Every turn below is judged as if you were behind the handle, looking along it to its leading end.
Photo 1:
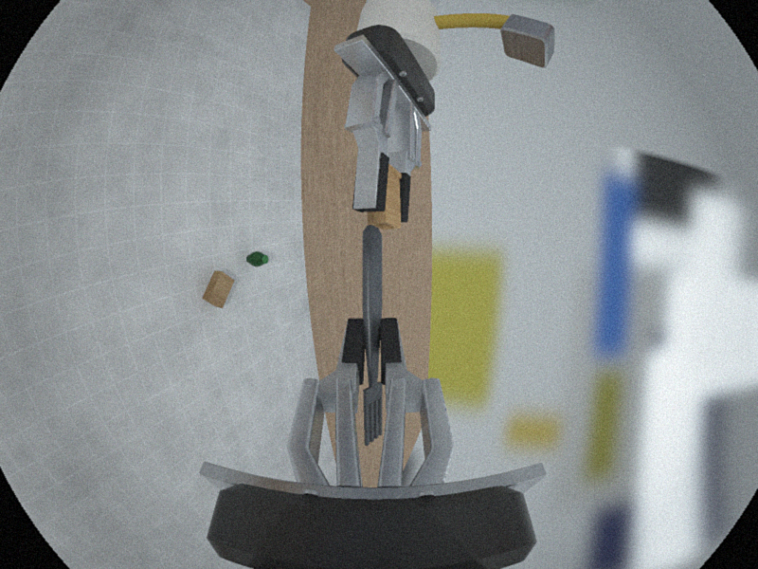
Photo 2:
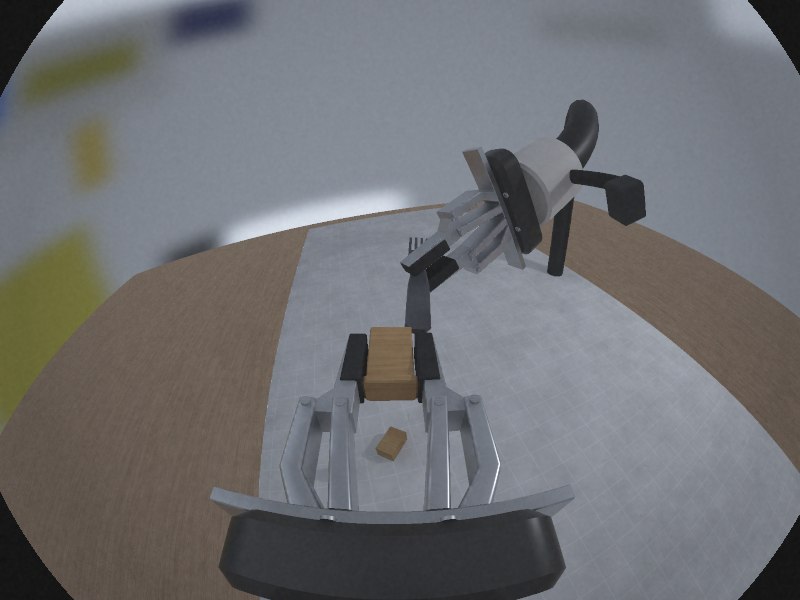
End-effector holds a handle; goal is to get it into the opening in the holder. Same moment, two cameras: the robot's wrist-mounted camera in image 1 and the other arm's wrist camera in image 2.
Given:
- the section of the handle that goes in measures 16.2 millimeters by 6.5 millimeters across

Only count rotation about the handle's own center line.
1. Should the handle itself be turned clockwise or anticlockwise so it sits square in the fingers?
clockwise

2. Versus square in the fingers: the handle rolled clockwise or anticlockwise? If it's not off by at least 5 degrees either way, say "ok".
anticlockwise
